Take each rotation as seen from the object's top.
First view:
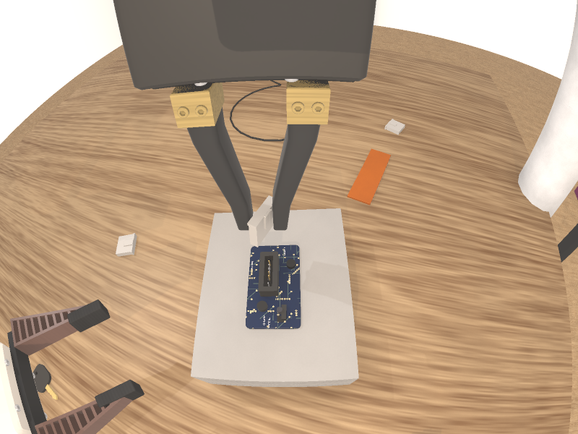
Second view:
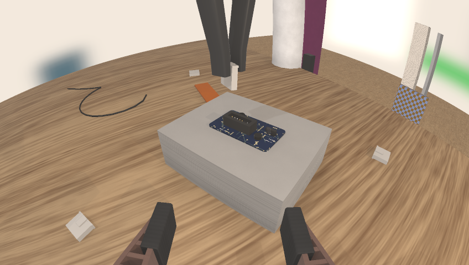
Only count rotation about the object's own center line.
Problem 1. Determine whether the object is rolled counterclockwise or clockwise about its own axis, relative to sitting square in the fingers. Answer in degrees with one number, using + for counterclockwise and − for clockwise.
-27
